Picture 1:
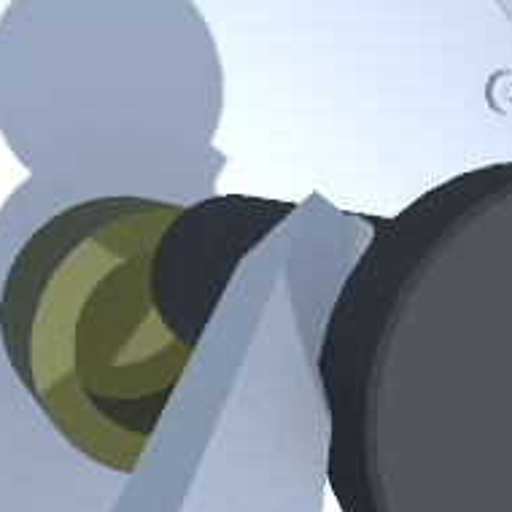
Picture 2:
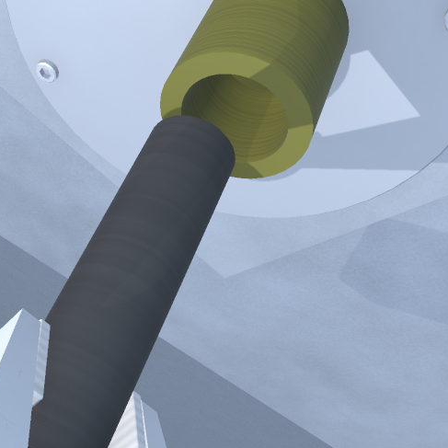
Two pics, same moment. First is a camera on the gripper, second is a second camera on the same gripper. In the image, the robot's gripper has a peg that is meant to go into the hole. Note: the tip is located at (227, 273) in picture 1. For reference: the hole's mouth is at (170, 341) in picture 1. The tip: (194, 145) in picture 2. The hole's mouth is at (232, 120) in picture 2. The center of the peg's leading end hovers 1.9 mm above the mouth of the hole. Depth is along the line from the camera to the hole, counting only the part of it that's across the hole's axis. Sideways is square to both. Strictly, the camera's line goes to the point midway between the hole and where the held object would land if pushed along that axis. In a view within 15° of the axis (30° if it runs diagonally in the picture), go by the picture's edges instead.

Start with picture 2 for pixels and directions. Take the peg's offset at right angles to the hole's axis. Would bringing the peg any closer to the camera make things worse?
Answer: No
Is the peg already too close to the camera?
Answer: No
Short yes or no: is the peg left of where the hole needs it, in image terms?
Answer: Yes
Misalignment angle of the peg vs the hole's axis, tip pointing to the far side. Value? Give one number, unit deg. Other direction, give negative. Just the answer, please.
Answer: 0
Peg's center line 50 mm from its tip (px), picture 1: (375, 327)
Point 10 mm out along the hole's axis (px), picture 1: (189, 354)
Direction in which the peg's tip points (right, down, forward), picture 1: [-0.42, 0.00, 0.91]
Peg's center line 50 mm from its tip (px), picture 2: (102, 328)
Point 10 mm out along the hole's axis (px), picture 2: (217, 152)
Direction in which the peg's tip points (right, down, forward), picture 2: [0.41, -0.77, 0.49]
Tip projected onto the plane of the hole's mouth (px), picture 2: (197, 139)
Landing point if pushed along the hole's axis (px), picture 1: (223, 272)
